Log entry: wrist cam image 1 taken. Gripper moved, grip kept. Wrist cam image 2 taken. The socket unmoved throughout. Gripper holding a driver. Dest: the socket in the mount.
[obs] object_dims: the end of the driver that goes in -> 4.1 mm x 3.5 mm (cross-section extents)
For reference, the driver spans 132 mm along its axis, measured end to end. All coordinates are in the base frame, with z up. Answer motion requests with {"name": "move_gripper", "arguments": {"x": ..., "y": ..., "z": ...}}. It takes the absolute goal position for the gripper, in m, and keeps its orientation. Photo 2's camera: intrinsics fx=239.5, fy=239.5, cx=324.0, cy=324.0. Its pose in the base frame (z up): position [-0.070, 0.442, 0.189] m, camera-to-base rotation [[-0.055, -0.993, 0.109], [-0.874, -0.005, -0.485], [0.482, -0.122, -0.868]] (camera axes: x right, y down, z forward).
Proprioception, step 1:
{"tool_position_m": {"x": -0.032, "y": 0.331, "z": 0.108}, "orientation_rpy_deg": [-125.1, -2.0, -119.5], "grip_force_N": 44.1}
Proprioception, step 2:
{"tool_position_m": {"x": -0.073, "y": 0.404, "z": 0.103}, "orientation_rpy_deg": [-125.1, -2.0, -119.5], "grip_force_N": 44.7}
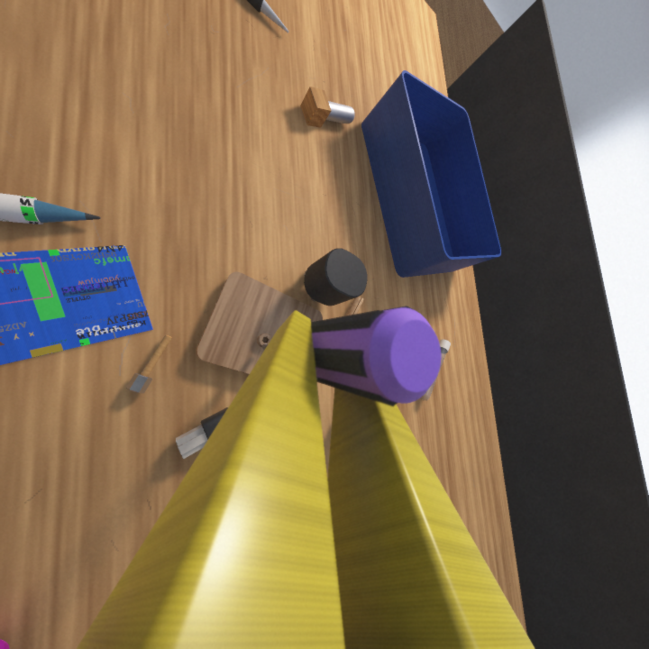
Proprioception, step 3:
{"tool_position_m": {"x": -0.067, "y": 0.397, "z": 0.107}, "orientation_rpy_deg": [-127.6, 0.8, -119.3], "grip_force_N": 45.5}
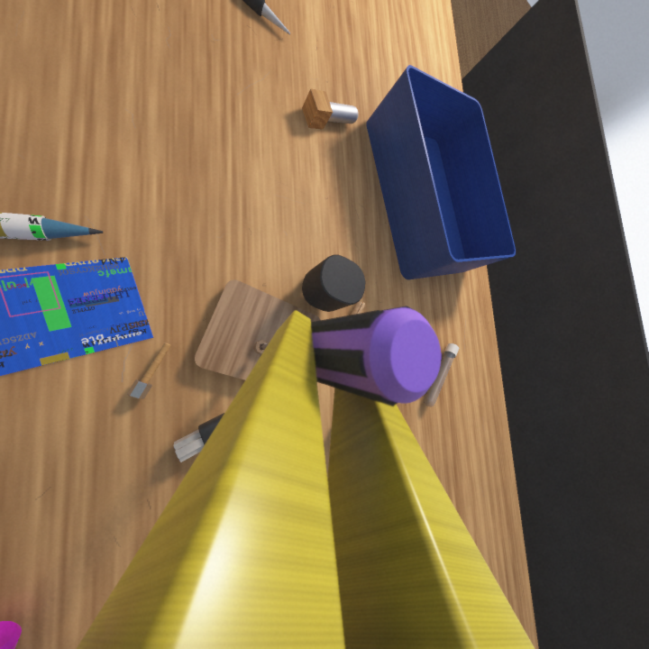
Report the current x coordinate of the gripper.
-0.067
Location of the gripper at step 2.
{"x": -0.073, "y": 0.404, "z": 0.103}
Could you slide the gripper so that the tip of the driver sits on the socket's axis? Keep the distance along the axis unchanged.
{"name": "move_gripper", "arguments": {"x": -0.067, "y": 0.397, "z": 0.107}}
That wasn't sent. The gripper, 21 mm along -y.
{"name": "move_gripper", "arguments": {"x": -0.067, "y": 0.376, "z": 0.107}}
